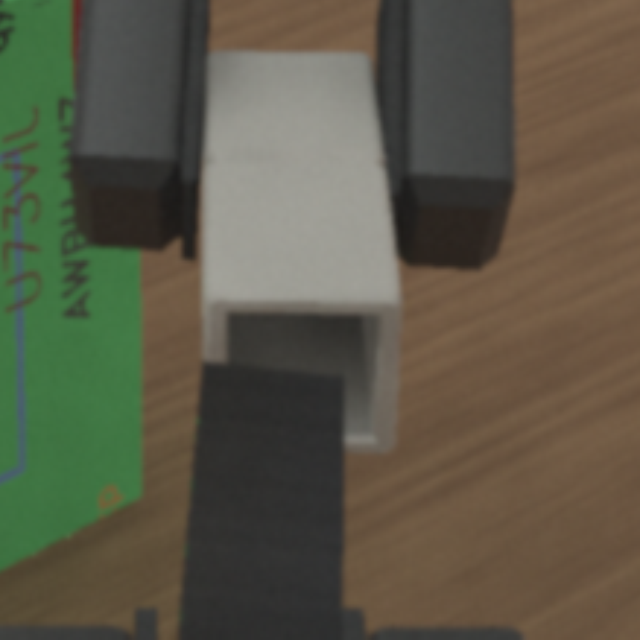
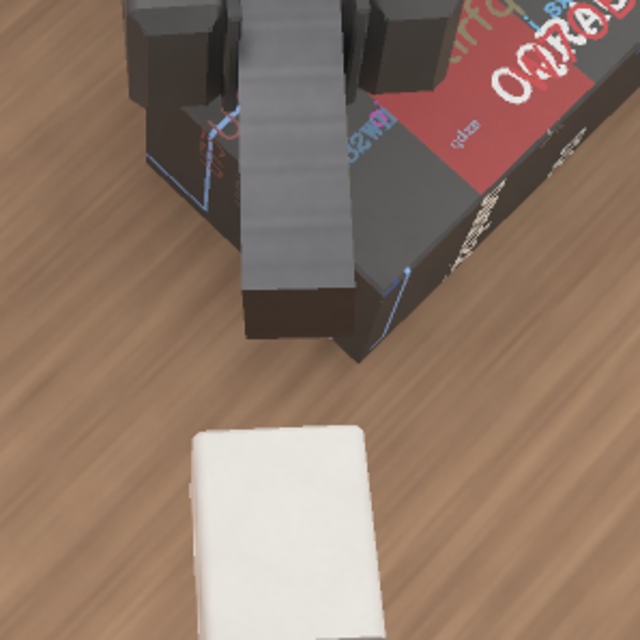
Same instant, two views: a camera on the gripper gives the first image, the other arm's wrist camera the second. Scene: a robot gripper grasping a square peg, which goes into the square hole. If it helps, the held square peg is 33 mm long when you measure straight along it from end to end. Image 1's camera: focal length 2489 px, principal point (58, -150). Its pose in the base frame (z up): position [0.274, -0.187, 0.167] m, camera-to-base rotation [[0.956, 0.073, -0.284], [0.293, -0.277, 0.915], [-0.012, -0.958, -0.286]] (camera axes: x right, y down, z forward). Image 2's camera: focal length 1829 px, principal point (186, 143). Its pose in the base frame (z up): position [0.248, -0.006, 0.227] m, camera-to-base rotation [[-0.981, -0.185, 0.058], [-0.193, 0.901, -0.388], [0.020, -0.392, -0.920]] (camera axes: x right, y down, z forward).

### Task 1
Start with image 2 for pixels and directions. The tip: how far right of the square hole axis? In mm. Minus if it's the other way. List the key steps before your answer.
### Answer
Tip at (299, 314), square hole at (273, 458)
Gap along the axis ≈ 10.4 mm
Pushed straight in, it lands at (310, 436)
Its miss has a component of 38.3 px right
Scale that way ≈ 12.92 px/mm
Offset = 38.3 / 12.92 = 3.0 mm
Answer: 3.0

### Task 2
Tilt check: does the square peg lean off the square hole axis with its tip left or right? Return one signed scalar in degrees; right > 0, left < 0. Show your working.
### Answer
Tip at (299, 314)
30 mm back along its center line: (288, 8)
If it were straight, that would be at (270, 7)
The difference has a component of 18.1 px right
At about 11.37 px/mm, that's 18.1 / 11.37 = 1.6 mm
Its tail end leans asin(1.6 / 30) = 3° that way, so its tip points left
Answer: -3

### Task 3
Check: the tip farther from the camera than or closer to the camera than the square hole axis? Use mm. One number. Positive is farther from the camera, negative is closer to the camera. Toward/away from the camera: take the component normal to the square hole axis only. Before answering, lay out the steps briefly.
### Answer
Image 2: tip at (299, 314), square hole at (273, 458)
Image 1: tip at (266, 425), square hole at (301, 377)
Let g be the gap along the axis, d the offset away from image 2's camera, and s the offset to the right in image 2
s ≈ 3.0 mm
In image 2 it looks 11.1 mm out along the axis: 0.93 g - 0.37 d = 11.1
In image 1 it looks 2.8 mm out along the axis: 0.6 g + 0.79 d - 0.13 s = 2.8
Solving: g = 10.4 mm, d = -3.9 mm
Answer: -3.9

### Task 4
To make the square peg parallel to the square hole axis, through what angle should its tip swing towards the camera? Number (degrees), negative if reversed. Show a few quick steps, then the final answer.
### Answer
Tip at (299, 314)
30 mm back along its center line: (288, 8)
If it were straight, that would be at (270, 7)
The difference has a component of 2.2 px farther from the camera
At about 6.59 px/mm, that's 2.2 / 6.59 = 0.3 mm
Its tail end leans asin(0.3 / 30) = 1° that way, so its tip points closer to the camera
Answer: -1

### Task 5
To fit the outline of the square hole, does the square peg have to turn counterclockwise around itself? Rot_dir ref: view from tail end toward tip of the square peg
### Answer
Yes
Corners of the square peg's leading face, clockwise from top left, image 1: (202, 360), (344, 376), (330, 489), (191, 473)
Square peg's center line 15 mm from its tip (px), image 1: (258, 593)
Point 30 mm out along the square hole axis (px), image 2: (247, 133)
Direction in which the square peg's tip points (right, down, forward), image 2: [0.00, 0.85, -0.53]
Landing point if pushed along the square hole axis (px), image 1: (263, 325)
